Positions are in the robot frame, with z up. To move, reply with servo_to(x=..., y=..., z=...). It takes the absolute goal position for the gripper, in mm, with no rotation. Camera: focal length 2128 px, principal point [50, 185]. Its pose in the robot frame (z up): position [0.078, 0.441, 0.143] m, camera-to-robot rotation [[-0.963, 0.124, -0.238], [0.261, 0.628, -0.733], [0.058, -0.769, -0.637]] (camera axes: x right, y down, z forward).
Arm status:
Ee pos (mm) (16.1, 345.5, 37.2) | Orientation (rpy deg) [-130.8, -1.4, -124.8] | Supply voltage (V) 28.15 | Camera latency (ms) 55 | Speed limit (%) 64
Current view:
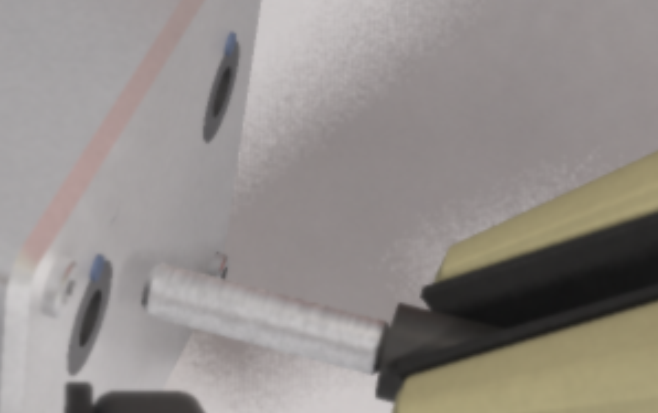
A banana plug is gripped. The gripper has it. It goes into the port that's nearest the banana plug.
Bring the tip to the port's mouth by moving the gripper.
servo_to(x=20.2, y=345.1, z=34.5)
